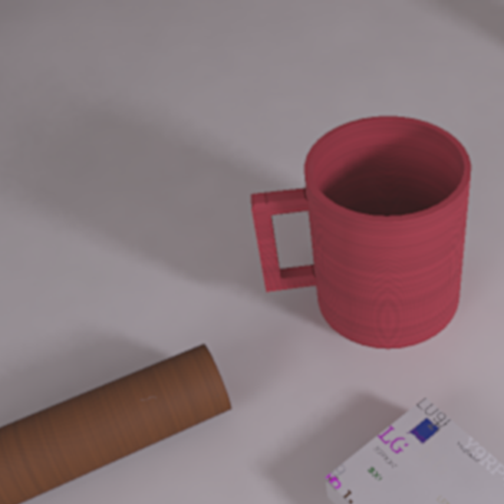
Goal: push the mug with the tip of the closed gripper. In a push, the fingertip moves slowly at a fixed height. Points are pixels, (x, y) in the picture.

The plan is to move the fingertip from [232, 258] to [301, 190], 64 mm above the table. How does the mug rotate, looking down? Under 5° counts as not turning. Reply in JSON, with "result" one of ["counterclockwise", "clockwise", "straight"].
{"result": "clockwise"}
